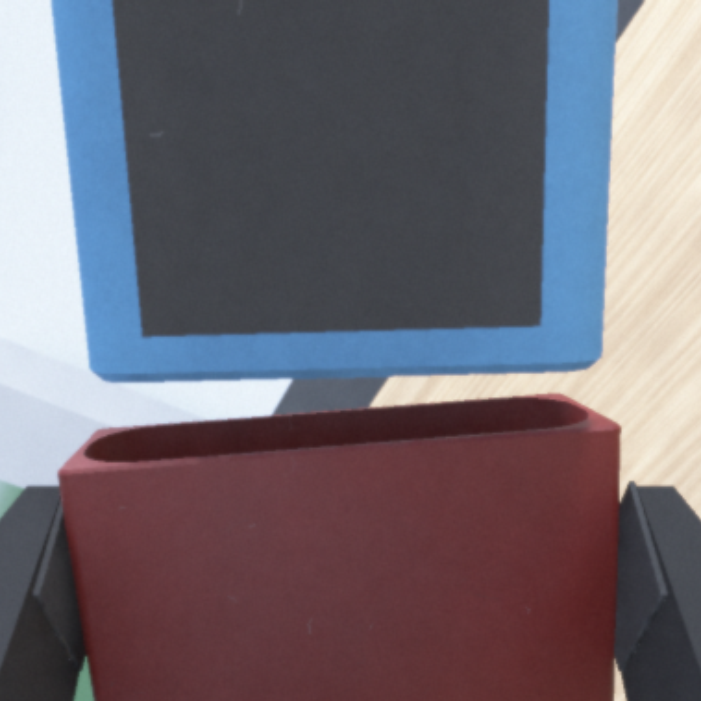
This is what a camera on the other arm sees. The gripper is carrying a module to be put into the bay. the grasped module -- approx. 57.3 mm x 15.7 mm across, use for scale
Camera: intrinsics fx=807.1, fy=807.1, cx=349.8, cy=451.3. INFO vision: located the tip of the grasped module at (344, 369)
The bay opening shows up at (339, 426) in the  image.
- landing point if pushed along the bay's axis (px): (348, 432)

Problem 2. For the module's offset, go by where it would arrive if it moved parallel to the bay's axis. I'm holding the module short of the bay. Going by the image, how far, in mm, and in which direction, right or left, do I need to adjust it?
1 mm, left
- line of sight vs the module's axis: 82 degrees
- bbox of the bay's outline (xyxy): [84, 397, 584, 462]

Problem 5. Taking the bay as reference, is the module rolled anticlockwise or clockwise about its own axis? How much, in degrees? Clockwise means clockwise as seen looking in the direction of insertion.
clockwise, 7 degrees

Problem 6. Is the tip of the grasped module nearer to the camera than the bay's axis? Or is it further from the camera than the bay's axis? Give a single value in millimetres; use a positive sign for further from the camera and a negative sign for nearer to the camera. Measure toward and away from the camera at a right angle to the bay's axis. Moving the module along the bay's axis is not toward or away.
-3

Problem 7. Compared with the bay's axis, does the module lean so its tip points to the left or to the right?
left

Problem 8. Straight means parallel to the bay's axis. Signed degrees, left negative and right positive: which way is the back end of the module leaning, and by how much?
+2°
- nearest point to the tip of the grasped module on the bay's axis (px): (335, 365)
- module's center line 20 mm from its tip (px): (338, 187)
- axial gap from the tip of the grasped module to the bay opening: 7 mm

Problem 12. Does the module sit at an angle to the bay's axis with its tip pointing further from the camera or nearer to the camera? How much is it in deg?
nearer, 1 degree

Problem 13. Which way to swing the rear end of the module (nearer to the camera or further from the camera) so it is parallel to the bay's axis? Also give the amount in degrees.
nearer, 1 degree
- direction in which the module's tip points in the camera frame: [0.03, 0.97, 0.23]
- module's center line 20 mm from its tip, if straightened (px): (332, 187)
